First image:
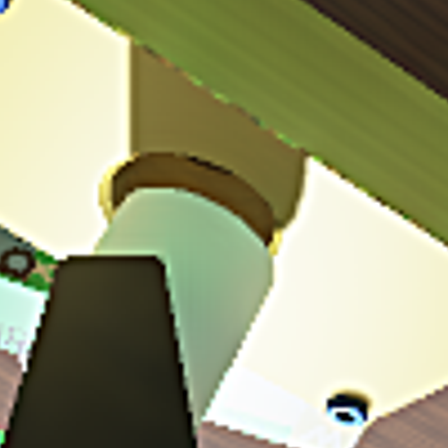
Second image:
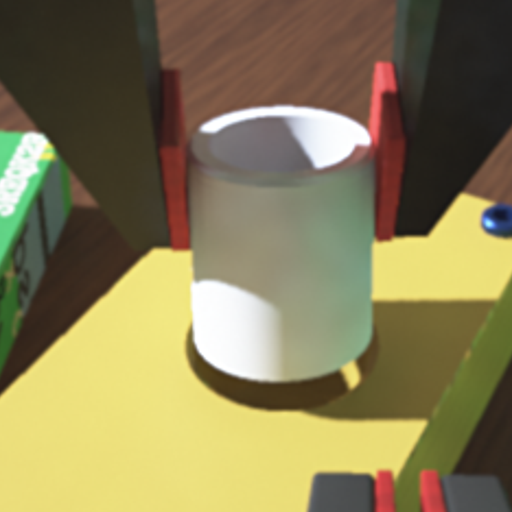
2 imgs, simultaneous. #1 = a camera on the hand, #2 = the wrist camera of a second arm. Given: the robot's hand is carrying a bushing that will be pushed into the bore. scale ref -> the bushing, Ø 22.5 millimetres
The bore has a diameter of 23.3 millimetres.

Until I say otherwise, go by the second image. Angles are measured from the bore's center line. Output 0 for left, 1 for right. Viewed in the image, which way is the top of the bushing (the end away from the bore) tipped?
0
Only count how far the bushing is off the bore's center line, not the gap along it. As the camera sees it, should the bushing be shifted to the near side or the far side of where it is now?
the far side
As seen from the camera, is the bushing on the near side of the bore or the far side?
near
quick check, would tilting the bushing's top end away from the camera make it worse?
yes
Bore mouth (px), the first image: [188, 218]
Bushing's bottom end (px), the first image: [196, 247]
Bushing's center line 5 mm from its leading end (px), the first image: [179, 276]
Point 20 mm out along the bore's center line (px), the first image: [142, 340]
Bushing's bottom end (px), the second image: [284, 329]
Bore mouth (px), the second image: [282, 341]
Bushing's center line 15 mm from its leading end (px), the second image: [282, 227]
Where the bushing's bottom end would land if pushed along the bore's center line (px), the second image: [283, 353]
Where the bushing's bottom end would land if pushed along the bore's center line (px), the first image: [205, 222]
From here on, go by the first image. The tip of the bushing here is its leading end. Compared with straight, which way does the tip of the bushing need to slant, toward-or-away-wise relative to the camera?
Away from the camera
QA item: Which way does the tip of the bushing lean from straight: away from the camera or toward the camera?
The tip leans 3° toward the camera.
